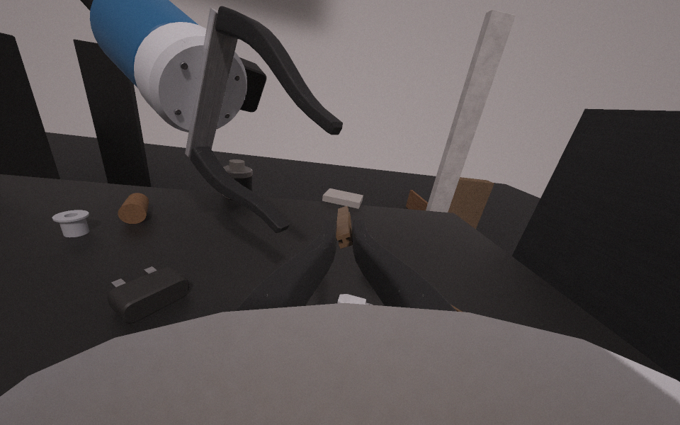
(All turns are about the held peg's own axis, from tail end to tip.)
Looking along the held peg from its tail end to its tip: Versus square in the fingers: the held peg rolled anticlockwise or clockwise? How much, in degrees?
18° anticlockwise

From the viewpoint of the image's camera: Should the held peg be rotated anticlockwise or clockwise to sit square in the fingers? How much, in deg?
18° clockwise

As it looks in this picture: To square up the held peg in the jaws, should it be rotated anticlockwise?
no
